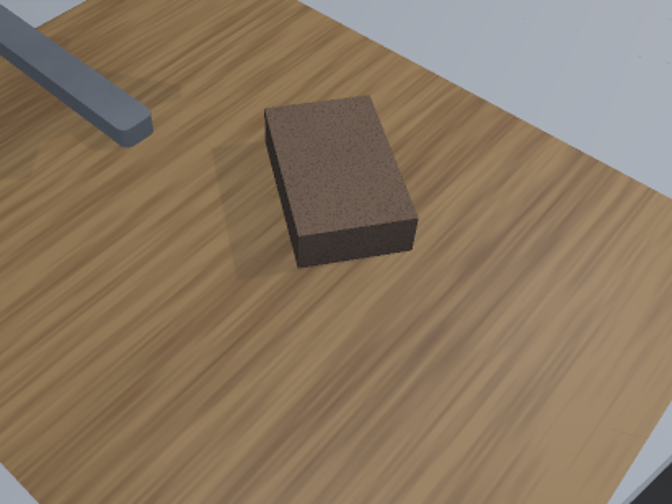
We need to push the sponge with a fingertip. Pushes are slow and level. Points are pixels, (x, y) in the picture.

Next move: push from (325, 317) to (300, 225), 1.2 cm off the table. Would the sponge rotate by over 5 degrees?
Yes.
